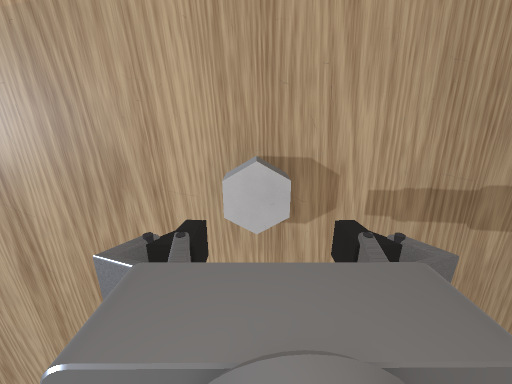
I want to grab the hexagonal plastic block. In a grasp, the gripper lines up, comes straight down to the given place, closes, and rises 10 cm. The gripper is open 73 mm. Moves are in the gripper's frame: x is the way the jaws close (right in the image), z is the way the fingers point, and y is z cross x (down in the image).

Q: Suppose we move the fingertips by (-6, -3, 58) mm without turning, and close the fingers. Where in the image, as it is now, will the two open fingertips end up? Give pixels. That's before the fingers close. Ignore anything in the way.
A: (213, 199) and (302, 199)

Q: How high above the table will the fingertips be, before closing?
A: 21 mm

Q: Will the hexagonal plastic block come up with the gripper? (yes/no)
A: yes

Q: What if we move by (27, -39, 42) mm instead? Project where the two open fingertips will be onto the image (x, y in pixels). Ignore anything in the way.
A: (254, 158) and (356, 158)

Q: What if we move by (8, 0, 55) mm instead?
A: (230, 204) and (320, 204)

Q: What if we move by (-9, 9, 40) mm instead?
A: (205, 221) and (301, 222)
